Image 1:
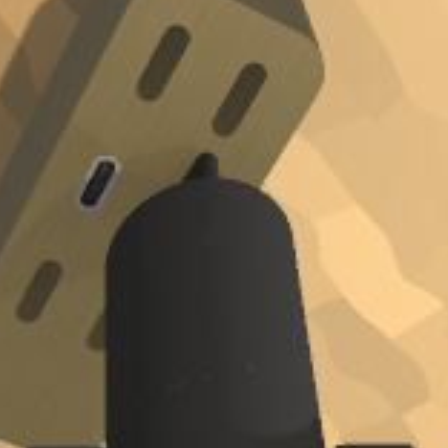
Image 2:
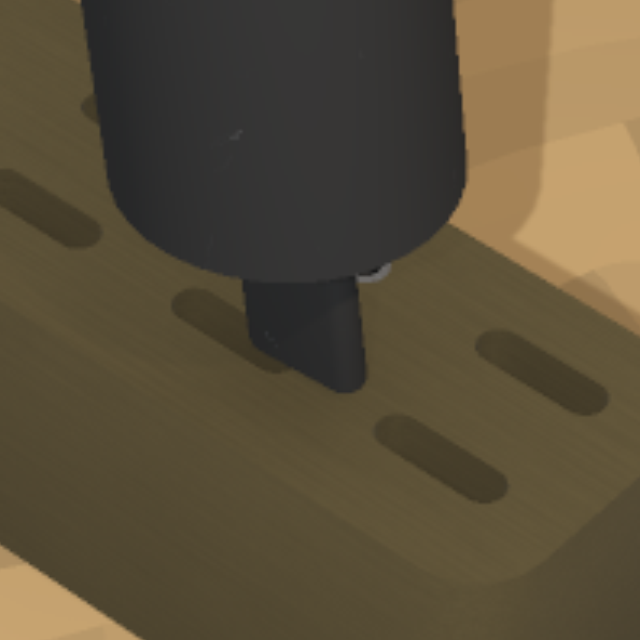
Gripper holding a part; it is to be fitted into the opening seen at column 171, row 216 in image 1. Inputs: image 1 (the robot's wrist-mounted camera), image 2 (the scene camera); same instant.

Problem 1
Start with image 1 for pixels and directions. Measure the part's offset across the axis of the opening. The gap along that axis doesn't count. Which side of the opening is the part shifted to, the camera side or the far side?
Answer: The camera side, 6.2 mm.

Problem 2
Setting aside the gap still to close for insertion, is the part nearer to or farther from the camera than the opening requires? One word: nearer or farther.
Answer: nearer

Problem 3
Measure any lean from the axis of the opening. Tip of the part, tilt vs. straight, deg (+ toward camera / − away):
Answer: 6.8°

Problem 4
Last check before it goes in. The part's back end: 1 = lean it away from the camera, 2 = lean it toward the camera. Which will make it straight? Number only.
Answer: 2

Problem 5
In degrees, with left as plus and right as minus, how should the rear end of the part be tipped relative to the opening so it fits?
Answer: -2.4°

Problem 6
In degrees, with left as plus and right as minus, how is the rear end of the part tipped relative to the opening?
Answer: +2.4°

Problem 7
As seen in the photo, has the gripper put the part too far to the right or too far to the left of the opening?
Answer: It has put it too far to the right.

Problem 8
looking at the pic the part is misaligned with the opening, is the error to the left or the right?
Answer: to the right

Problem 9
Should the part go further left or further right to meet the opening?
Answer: left
